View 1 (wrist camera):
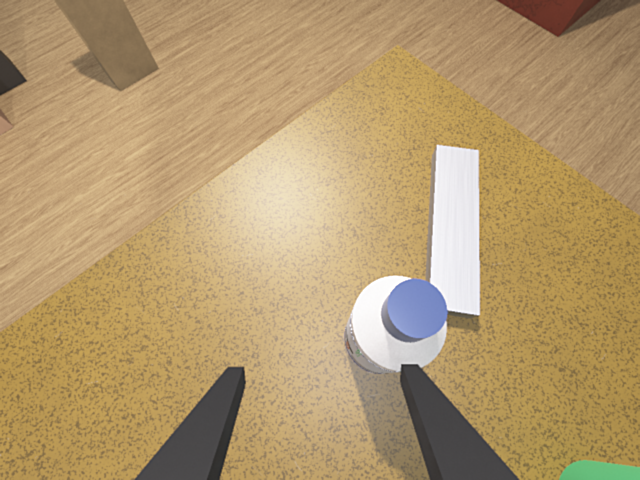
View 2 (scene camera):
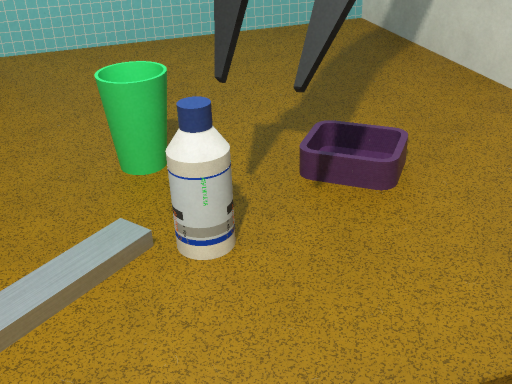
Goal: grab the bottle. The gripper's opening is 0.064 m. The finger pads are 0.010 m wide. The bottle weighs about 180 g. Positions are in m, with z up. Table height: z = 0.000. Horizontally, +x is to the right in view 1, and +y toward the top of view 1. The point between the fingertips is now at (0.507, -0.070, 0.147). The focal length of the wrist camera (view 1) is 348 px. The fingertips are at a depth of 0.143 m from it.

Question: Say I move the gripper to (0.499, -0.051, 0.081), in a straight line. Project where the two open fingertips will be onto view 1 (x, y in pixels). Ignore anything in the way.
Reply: (258, 343) and (363, 342)

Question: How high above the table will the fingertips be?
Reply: 0.081 m

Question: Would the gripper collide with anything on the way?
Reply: Yes.

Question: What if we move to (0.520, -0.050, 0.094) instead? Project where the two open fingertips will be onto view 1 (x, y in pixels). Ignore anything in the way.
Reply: (290, 339) and (401, 337)

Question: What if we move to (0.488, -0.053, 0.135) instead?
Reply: (212, 336) and (350, 334)

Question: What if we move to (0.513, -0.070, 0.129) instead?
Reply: (267, 375) and (406, 373)

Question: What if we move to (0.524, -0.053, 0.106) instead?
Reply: (296, 341) and (414, 340)

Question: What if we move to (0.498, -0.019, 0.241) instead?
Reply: (135, 115) and (429, 110)

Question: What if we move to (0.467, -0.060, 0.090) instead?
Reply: (197, 357) and (309, 355)

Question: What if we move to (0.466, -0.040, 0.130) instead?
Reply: (175, 309) and (305, 307)
